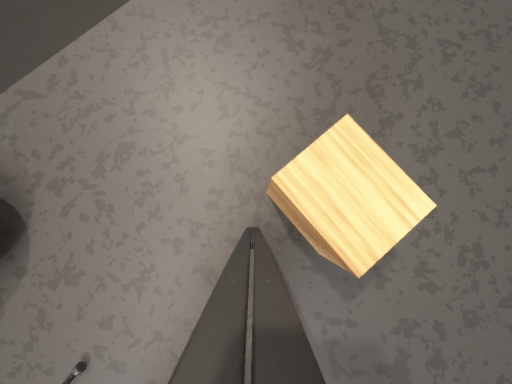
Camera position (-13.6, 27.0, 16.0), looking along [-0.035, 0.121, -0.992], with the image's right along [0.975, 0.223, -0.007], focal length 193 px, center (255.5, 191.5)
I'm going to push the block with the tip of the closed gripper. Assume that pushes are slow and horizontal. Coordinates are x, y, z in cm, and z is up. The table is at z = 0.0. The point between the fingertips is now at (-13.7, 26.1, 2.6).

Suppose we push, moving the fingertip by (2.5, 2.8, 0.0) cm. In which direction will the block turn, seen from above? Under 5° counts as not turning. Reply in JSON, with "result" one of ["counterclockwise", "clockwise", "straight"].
{"result": "clockwise"}
